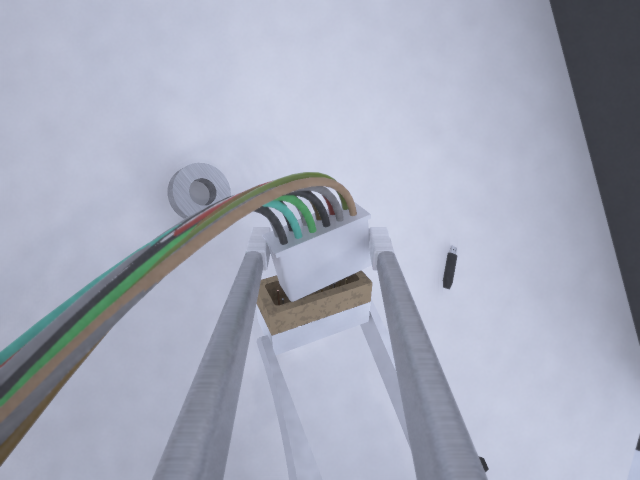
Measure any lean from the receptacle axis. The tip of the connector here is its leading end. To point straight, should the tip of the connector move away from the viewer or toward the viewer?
toward

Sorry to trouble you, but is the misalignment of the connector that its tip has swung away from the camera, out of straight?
Yes

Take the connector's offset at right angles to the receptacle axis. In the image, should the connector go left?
Yes

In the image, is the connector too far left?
No

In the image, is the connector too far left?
No

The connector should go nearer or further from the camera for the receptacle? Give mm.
Nearer, 1.4 mm.

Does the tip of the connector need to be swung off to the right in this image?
No.

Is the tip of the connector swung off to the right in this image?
Yes.

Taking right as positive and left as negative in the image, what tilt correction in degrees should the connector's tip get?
-9°

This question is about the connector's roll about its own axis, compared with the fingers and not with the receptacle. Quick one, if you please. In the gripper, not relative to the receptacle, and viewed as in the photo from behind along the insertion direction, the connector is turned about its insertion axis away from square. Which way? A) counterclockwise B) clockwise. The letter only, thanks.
A

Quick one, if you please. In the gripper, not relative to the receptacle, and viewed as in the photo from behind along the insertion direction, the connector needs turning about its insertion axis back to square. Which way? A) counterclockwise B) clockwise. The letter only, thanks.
B

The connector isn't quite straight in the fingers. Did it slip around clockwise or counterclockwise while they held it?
It slipped around counterclockwise, 26 degrees.
